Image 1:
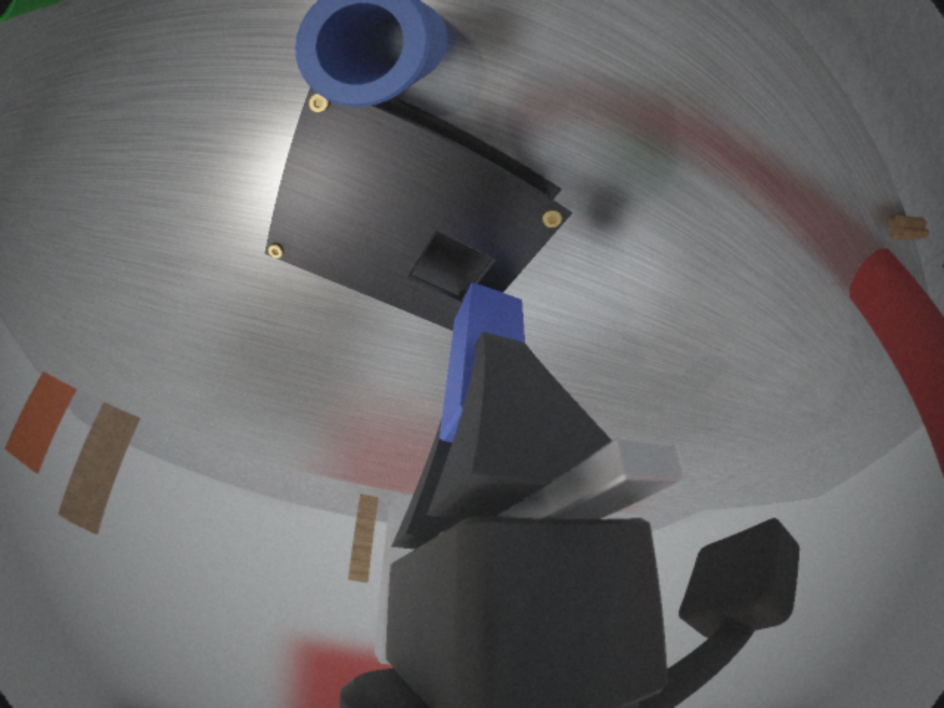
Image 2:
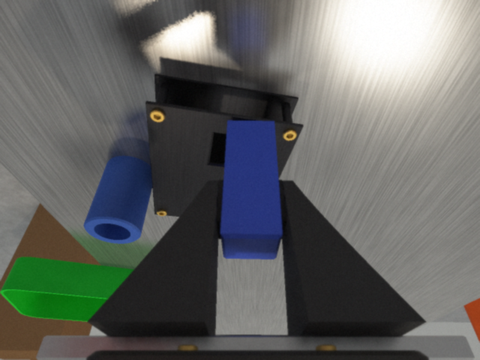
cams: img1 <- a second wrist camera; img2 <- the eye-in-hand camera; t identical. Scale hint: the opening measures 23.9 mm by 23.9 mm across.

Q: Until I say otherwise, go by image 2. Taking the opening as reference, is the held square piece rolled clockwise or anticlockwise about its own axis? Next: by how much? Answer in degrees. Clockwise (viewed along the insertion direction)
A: 10° anticlockwise

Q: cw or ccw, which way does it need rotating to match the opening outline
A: cw

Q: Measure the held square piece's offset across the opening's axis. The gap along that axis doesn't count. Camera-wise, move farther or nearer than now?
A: Farther

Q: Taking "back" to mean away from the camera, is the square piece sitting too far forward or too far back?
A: too far forward

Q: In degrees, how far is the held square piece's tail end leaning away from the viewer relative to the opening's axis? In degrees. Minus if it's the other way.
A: 2

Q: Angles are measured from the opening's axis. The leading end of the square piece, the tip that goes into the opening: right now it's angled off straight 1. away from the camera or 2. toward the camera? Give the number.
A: 2
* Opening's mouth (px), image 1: x=450, y=268
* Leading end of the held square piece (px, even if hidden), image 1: x=487, y=307
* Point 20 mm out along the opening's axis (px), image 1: x=446, y=301
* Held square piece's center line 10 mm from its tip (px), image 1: x=486, y=324
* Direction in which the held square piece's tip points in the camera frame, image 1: [0.06, -0.74, 0.67]
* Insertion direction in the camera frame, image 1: [0.02, -0.76, 0.65]
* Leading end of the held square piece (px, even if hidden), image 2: x=250, y=135
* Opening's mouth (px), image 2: x=233, y=152
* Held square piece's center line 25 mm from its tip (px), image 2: x=250, y=177
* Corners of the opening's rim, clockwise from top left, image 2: x=213, y=133, x=259, y=140, x=250, y=169, x=209, y=164
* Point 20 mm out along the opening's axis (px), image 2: x=232, y=181
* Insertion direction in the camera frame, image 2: [0.01, -0.79, 0.62]
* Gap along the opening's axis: 6.6 mm
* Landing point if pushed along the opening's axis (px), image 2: x=250, y=126
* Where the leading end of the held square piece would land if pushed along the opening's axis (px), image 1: x=487, y=297

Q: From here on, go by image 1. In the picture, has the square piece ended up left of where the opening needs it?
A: No
